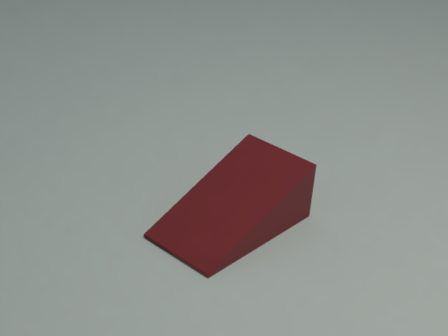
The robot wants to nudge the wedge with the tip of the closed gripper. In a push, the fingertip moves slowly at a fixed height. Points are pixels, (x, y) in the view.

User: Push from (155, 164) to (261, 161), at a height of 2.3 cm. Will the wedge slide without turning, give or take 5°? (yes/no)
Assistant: no
